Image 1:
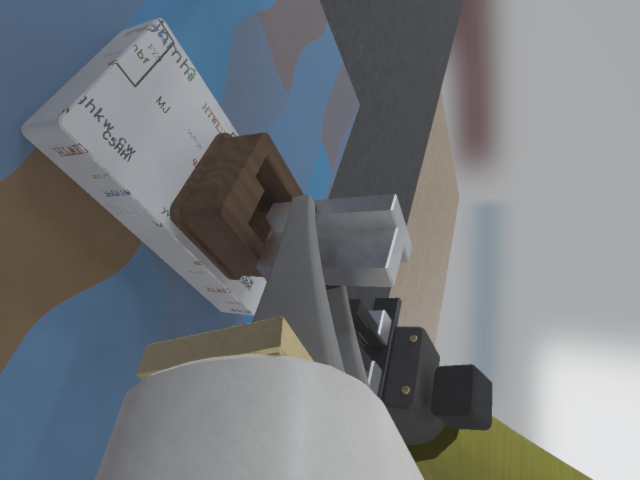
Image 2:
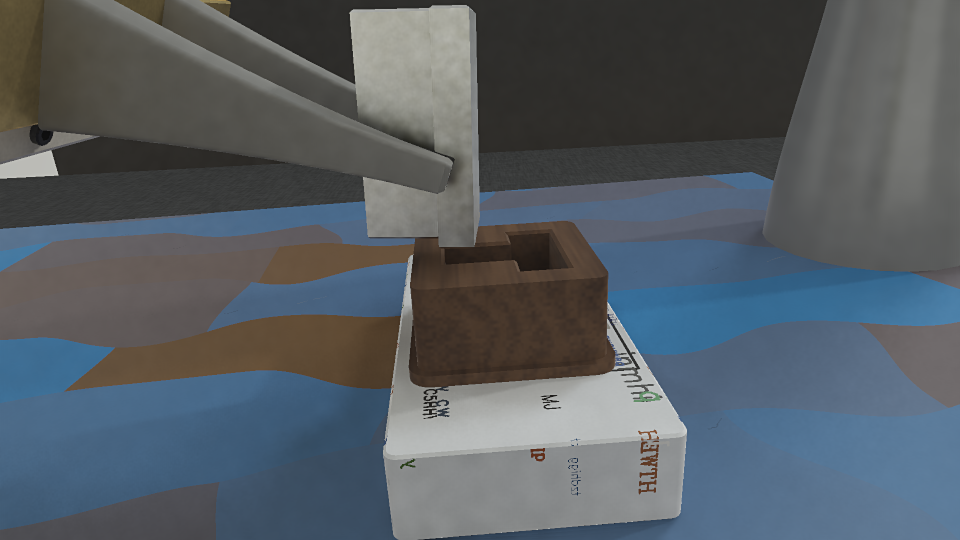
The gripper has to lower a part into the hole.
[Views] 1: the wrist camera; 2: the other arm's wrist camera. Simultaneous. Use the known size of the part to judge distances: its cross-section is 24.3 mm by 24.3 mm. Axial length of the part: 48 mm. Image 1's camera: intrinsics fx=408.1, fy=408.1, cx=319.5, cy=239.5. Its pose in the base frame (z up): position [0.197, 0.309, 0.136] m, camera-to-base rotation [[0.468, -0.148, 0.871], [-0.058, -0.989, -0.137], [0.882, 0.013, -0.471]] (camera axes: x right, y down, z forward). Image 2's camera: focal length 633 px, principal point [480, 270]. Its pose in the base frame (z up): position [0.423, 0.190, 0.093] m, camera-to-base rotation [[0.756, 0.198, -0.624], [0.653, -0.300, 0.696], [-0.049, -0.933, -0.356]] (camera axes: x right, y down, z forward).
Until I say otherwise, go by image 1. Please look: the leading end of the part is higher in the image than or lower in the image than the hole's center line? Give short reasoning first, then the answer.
Tip at [273, 249], hole at [270, 206]
Gap along the axis ≈ 6.9 mm
Pushed straight in, it lands at [258, 249]
Its miss has a component of 42.5 px down in the image
Scale that way ≈ 2.58 px/mm
Offset = 42.5 / 2.58 = 16.5 mm
Answer: Lower
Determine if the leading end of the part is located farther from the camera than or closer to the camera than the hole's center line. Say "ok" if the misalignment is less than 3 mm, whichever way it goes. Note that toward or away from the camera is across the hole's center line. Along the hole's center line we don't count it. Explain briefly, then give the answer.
Image 1: tip at [273, 249], hole at [270, 206]
Image 2: tip at [424, 233], hole at [501, 250]
Let g be the gap along the axis, d the offset away from image 1's camera, and s the offset downward in image 1
s ≈ 16.5 mm
In image 1 it looks 0.4 mm out along the axis: 0.82 g + 0.57 d - 0.04 s = 0.4
In image 2 it looks 4.7 mm out along the axis: 0.94 g - 0.24 d - 0.23 s = 4.7
Solving: g = 7.0 mm, d = -8.1 mm
Answer: Closer
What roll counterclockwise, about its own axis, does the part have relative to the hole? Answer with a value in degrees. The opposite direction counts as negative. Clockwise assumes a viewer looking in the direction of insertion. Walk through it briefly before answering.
Across its tip, its midline runs from [261, 274] to [284, 227]
Matched to the hole, that would run from [263, 276] to [283, 225]
So it's rolled about 6° clockwise
Answer: -6
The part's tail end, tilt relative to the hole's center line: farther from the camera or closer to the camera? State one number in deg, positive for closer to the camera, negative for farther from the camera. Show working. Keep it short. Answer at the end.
Tip at [273, 249]
30 mm back along its center line: [347, 248]
If it were straight, that would be at [347, 251]
The difference has a component of 0.1 px farther from the camera
At about 1.23 px/mm, that's 0.1 / 1.23 = 0.1 mm
Its tail end leans asin(0.1 / 30) = 0° that way
Answer: 0
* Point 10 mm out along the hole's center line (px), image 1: [292, 206]
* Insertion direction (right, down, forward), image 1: [-0.88, -0.01, 0.47]
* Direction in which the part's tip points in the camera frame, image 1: [-0.88, 0.02, 0.47]
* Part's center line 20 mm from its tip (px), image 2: [420, 145]
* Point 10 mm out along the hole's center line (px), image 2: [500, 210]
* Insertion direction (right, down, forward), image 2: [0.05, 0.93, 0.36]
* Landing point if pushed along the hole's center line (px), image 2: [427, 261]
